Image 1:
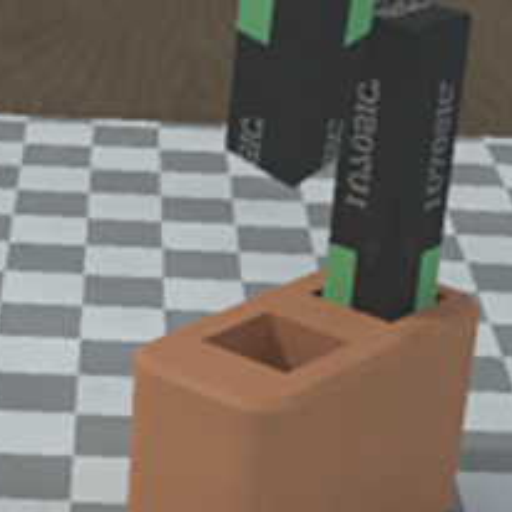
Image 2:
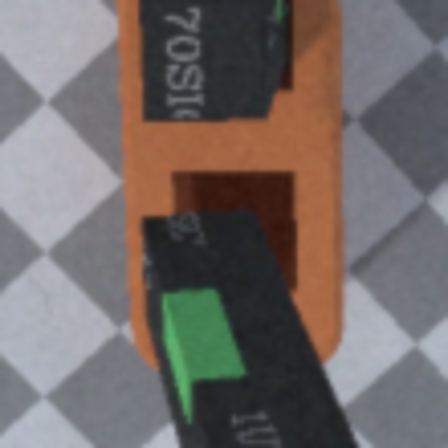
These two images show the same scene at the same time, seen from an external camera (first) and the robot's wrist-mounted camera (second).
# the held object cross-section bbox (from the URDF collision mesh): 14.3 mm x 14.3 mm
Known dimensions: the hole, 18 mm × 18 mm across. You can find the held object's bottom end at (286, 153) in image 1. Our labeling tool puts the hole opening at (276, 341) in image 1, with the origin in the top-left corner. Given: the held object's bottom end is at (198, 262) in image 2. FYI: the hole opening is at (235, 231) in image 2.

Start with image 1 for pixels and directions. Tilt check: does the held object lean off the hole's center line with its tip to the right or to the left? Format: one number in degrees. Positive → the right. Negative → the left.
-2
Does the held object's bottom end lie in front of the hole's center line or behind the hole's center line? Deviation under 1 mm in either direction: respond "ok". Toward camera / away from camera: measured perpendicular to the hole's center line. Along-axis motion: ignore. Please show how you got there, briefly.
Tip at (286, 153), hole at (276, 341)
Gap along the axis ≈ 31.4 mm
Pushed straight in, it lands at (270, 332)
Its miss has a component of 8.2 px away from the viewer
Scale that way ≈ 2.39 px/mm
Offset = 8.2 / 2.39 = 3.4 mm
Answer: behind
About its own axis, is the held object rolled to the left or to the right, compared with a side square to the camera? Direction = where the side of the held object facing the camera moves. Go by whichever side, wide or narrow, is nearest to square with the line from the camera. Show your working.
Across its tip, its midline runs from (255, 135) to (317, 171)
Square to the camera, that would run from (246, 148) to (326, 158)
So it's rolled about 35° to the left
Answer: left
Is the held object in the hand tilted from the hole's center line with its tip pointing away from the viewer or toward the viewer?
away
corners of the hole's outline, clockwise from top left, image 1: (200, 340), (267, 311), (351, 342), (286, 373)
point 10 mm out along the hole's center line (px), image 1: (281, 286)
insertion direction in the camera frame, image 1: [-0.05, 0.85, 0.52]
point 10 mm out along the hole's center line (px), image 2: (231, 244)
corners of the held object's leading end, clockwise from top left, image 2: (145, 219), (247, 212), (248, 302), (149, 311)
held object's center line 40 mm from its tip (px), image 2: (251, 415)
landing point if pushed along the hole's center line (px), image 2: (214, 217)
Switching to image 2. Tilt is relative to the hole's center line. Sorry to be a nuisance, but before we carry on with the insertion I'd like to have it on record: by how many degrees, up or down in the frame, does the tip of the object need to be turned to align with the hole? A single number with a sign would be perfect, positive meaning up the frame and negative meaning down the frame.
-13°
